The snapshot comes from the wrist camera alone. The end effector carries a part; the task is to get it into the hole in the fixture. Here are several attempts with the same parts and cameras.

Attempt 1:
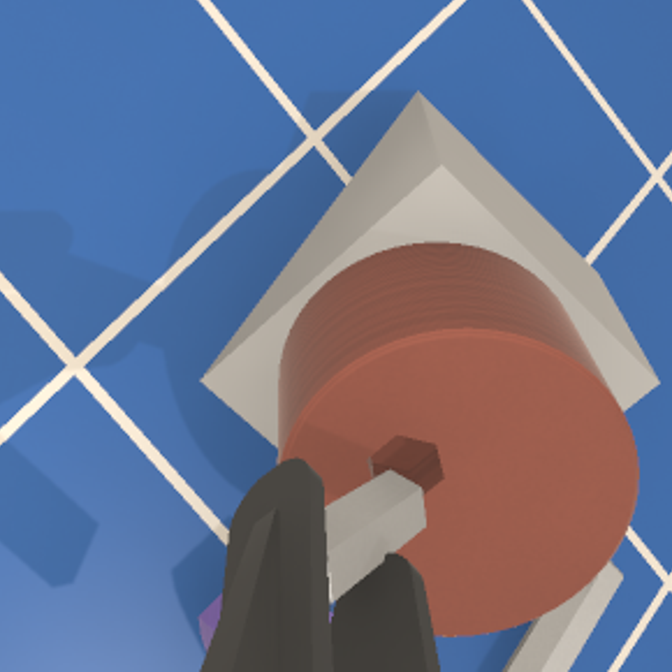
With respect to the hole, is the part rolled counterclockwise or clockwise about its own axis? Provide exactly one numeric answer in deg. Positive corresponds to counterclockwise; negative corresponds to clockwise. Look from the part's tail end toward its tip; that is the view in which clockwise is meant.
-3
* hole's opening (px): (405, 468)

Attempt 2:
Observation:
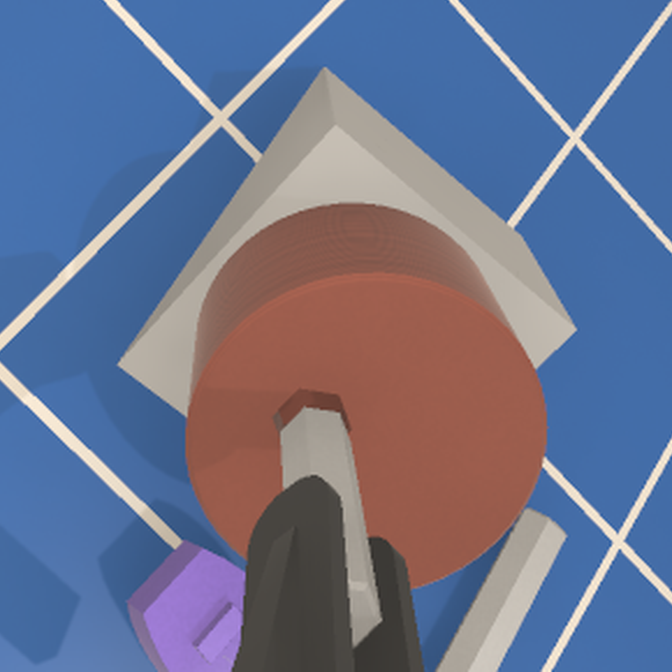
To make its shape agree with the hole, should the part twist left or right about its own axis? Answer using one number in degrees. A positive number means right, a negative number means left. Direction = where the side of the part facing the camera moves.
0
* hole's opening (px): (311, 423)

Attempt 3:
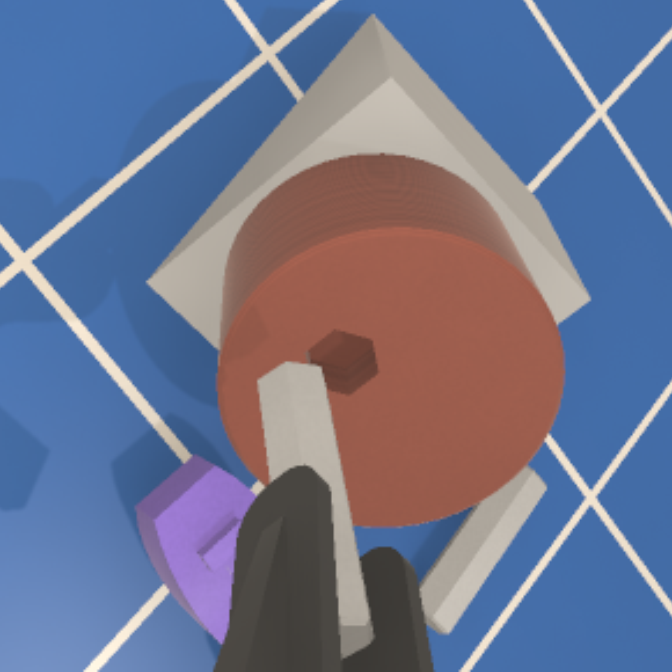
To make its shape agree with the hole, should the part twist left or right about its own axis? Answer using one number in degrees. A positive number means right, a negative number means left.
0
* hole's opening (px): (342, 362)

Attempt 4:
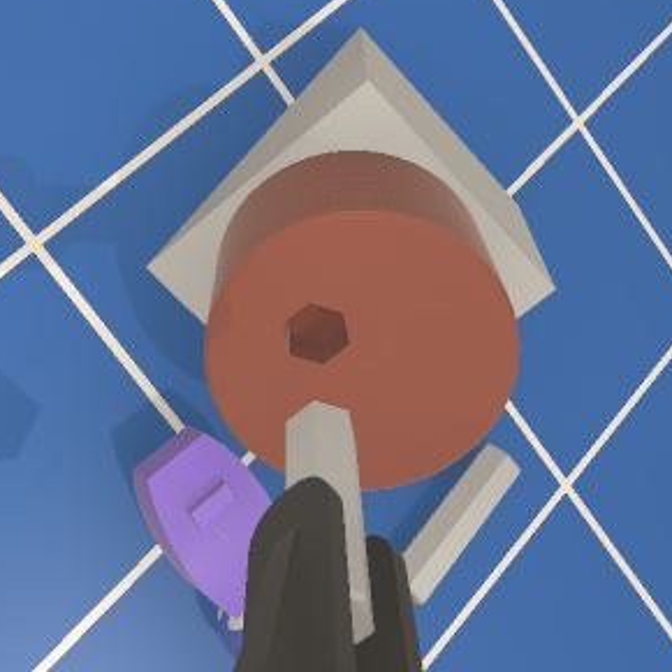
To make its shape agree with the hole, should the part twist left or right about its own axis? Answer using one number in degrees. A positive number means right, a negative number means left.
0
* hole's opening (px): (316, 334)

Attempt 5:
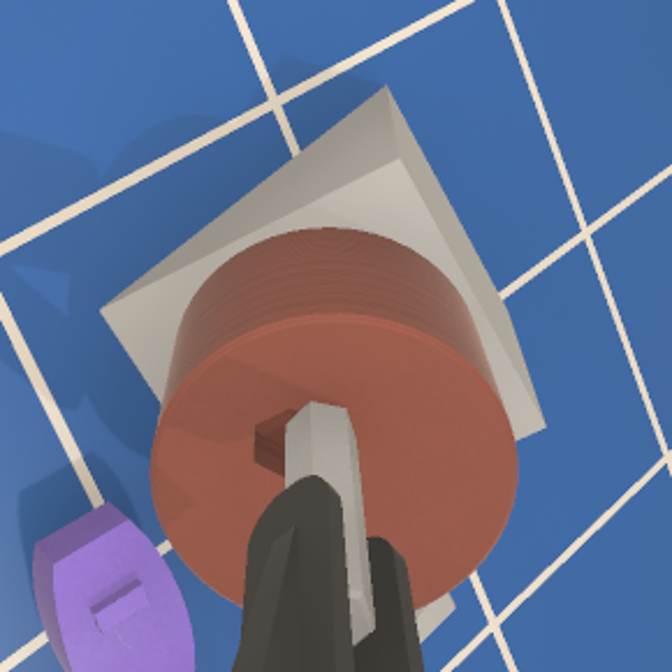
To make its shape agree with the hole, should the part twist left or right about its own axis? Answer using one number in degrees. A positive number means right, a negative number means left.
19
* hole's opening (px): (289, 444)

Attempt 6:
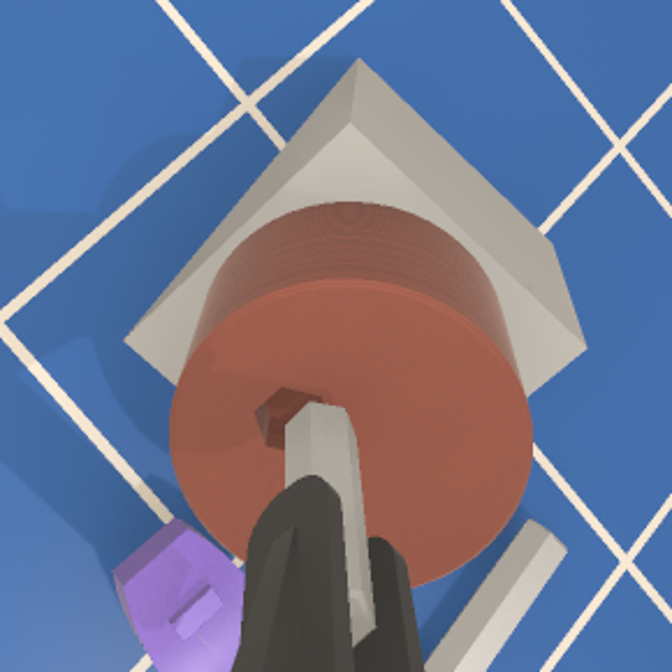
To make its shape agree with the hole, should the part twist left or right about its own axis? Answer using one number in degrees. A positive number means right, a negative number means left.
2
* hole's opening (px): (293, 421)

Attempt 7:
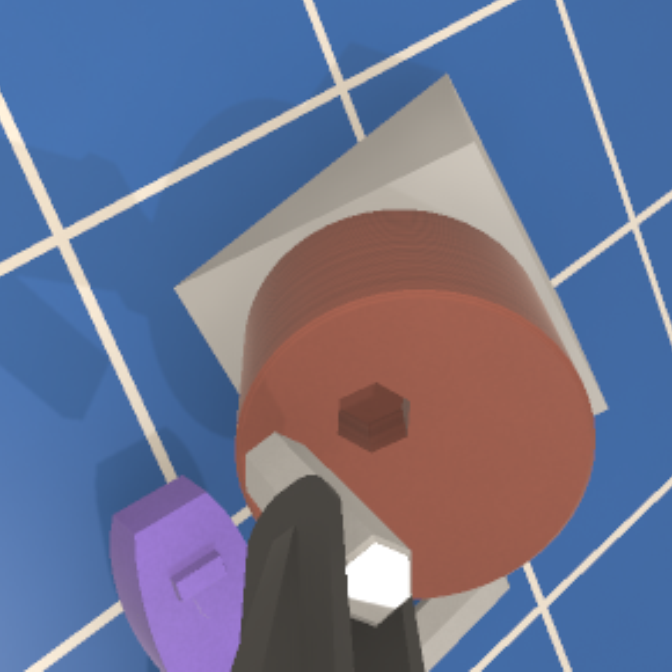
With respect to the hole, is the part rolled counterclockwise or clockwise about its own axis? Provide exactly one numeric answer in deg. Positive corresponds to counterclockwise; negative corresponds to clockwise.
1
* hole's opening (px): (373, 418)

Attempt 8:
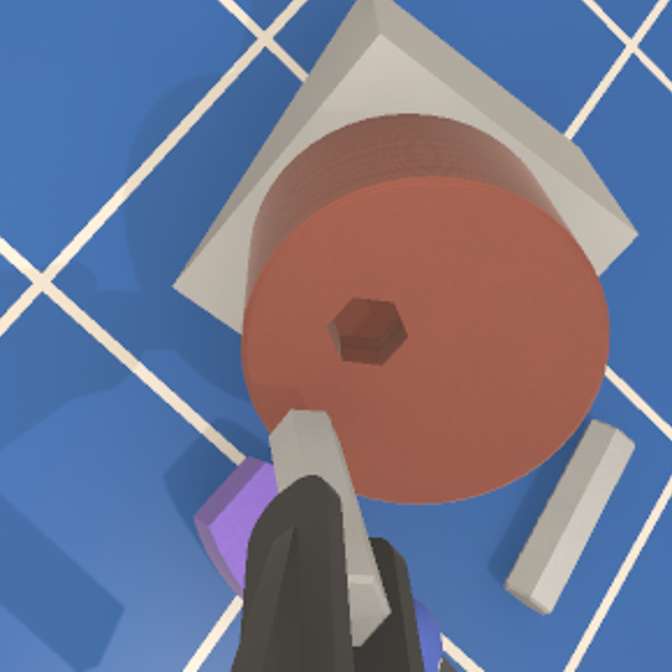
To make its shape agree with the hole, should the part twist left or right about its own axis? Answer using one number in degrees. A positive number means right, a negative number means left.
-1
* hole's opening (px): (367, 331)
